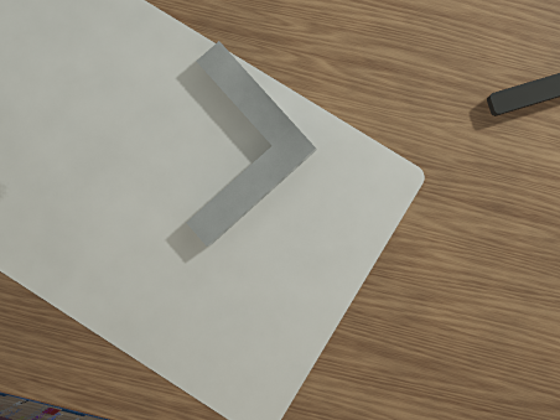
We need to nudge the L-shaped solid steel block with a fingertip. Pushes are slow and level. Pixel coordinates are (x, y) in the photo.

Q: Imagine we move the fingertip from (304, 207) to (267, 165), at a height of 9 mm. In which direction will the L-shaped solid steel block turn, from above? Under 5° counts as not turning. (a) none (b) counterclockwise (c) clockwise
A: a
